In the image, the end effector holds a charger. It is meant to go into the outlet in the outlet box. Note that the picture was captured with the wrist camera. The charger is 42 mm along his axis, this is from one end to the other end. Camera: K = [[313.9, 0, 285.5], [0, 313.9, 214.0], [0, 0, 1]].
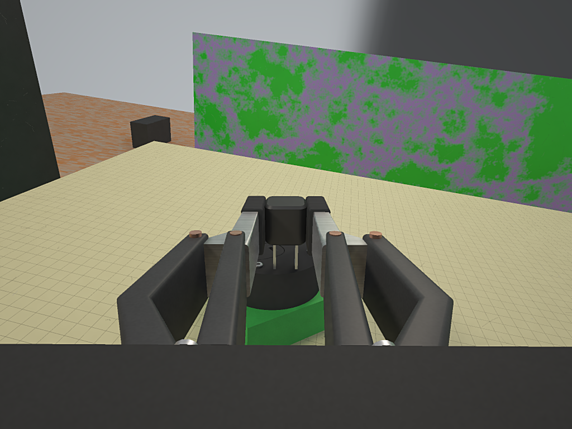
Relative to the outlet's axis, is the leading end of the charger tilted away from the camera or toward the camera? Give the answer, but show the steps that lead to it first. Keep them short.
Leading end at [285, 266]
30 mm back along its center line: [285, 220]
If it were straight, that would be at [286, 219]
The difference has a component of 1.1 px toward the camera
At about 0.62 px/mm, that's 1.1 / 0.62 = 1.8 mm
Its tail end leans asin(1.8 / 30) = 3° that way, so its leading end points away from the camera
Answer: away

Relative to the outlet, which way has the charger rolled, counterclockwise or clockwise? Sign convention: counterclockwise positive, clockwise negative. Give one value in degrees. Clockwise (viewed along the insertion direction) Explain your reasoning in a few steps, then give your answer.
Across its leading end, its midline runs from [273, 266] to [297, 266]
Matched to the outlet, that would run from [275, 270] to [295, 263]
So it's rolled about 32° clockwise
Answer: -32

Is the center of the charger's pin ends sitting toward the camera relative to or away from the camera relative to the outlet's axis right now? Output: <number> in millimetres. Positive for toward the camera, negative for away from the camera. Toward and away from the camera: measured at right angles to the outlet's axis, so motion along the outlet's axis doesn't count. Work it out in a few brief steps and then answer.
Leading end at [285, 266], outlet at [264, 250]
Gap along the axis ≈ 0.5 mm
Pushed straight in, it lands at [285, 267]
Its miss has a component of 16.4 px toward the camera
Scale that way ≈ 0.74 px/mm
Offset = 16.4 / 0.74 = 22.2 mm
Answer: +22.2

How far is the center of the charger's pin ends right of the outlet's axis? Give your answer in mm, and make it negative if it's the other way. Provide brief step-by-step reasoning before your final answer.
Leading end at [285, 266], outlet at [264, 250]
Gap along the axis ≈ 0.5 mm
Pushed straight in, it lands at [285, 267]
Its miss has a component of 21.2 px right
Scale that way ≈ 1.59 px/mm
Offset = 21.2 / 1.59 = 13.3 mm
Answer: +13.3

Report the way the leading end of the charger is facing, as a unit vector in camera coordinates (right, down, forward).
[0.00, 0.92, 0.39]

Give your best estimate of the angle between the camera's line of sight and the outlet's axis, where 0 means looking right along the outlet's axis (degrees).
64 deg

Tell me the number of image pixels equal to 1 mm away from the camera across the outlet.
0.7

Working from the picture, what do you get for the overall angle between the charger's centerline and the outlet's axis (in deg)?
4 deg
